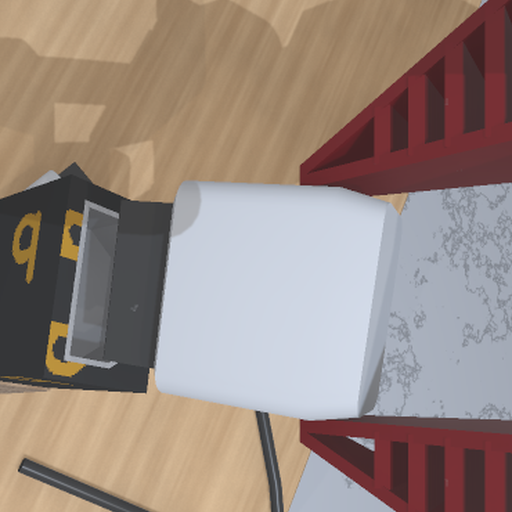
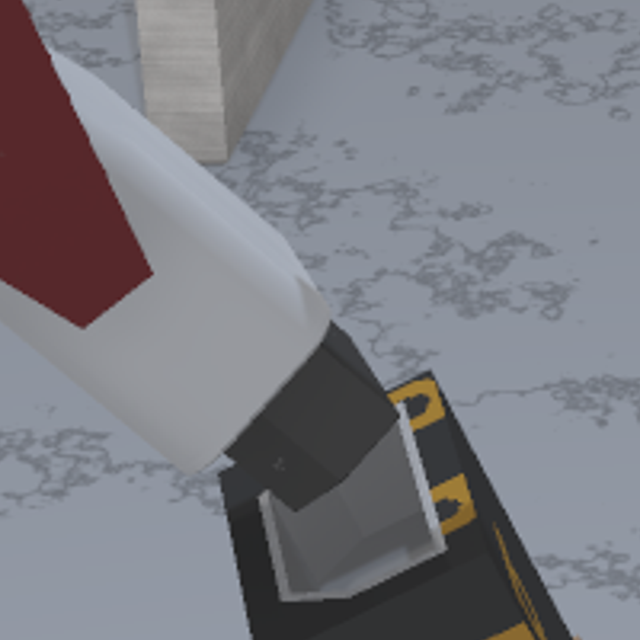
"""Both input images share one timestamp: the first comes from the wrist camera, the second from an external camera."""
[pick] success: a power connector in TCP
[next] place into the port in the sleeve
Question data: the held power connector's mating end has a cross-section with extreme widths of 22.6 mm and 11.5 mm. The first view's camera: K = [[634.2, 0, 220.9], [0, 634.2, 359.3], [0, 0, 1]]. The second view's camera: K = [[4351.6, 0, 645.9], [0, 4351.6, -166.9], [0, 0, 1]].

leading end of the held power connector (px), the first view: [132, 284]
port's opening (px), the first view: [111, 289]
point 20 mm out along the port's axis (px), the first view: [200, 278]
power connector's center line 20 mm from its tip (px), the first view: [256, 298]
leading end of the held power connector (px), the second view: [328, 429]
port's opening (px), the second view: [347, 510]
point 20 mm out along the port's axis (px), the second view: [240, 315]
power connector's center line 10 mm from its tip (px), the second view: [237, 352]
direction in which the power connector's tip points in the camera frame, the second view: [0.70, 0.65, 0.29]
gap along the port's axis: 7.4 mm
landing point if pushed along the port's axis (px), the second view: [366, 500]
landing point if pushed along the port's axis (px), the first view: [102, 287]
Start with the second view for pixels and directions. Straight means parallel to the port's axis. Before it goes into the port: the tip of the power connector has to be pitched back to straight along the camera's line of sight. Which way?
Away from the lens
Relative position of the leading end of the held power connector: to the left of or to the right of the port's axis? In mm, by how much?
1.8 mm right
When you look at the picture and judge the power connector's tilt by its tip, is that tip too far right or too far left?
The tip is too far right.
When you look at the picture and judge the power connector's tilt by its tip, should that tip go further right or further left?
The tip should go further left.
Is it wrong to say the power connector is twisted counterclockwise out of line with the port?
No
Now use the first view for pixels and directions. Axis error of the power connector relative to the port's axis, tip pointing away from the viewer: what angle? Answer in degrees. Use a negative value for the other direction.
-18.2
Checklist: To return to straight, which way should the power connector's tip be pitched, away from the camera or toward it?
The tip should be pitched 18.2° away from the camera.
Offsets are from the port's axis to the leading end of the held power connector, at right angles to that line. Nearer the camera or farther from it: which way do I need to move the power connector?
Farther from it.
